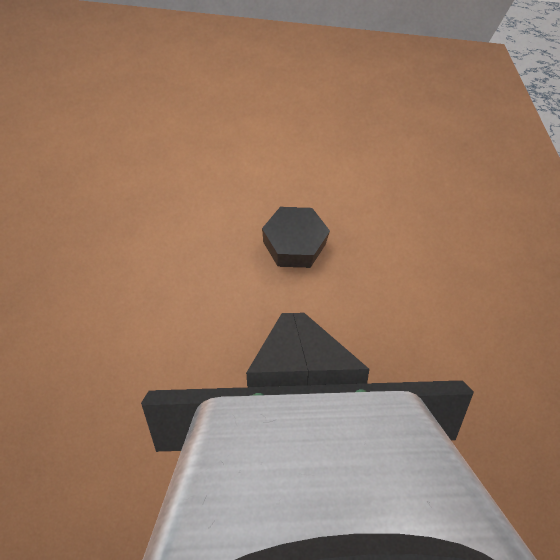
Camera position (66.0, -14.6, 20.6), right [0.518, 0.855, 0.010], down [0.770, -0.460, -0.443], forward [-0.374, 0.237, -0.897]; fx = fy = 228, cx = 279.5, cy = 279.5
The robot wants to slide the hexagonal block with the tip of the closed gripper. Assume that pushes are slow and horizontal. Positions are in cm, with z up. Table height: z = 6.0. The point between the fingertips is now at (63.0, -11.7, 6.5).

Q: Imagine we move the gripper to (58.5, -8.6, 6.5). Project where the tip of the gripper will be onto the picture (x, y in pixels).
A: (294, 247)

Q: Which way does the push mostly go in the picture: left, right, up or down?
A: up

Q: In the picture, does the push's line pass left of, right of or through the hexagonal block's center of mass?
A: Through it

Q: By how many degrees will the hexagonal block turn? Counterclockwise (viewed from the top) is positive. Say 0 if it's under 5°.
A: 0
